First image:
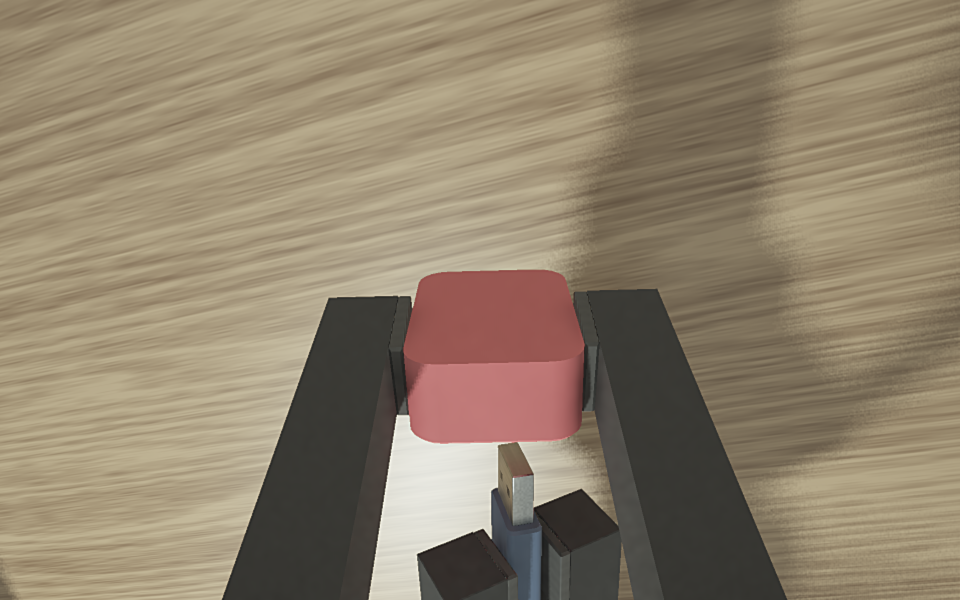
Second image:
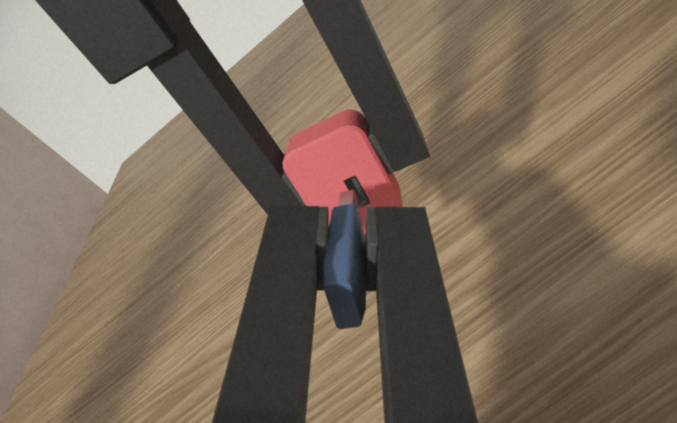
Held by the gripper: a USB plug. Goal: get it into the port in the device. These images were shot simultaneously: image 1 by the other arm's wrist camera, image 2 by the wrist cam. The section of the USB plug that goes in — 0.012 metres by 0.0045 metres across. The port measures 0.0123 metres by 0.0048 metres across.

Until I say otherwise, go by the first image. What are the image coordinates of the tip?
(515, 458)
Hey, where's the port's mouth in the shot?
(512, 376)
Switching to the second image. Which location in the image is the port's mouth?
(357, 192)
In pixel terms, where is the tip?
(351, 207)
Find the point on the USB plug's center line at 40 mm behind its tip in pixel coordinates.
(344, 289)
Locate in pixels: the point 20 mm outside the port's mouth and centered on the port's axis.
(357, 223)
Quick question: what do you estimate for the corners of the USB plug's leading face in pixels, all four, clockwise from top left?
(340, 191), (354, 189), (363, 222), (349, 224)
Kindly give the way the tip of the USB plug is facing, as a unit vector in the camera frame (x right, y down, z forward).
[0.07, -0.50, 0.87]
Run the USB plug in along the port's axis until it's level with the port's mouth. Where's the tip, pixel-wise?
(352, 181)
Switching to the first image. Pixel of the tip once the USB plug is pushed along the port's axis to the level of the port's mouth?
(514, 387)
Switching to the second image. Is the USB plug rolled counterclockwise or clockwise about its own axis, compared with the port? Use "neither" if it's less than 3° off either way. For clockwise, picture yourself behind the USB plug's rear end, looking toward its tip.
clockwise
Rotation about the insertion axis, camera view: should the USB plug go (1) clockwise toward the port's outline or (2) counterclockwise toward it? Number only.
2
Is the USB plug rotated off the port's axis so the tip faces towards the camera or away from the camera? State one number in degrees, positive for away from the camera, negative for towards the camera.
2
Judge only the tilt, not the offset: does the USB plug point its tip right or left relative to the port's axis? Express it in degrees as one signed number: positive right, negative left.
2
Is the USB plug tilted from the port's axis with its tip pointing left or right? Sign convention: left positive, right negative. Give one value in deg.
-2
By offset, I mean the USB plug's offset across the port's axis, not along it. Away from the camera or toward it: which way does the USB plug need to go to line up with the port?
away
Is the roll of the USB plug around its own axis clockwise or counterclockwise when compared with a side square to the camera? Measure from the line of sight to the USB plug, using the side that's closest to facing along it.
counterclockwise
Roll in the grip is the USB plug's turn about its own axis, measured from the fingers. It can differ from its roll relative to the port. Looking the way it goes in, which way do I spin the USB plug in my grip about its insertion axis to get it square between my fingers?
Clockwise
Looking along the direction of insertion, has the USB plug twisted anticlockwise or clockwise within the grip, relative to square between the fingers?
anticlockwise
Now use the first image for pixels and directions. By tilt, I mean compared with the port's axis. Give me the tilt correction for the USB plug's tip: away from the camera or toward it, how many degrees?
Toward the camera, 3°
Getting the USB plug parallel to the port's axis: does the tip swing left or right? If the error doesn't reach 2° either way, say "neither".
neither
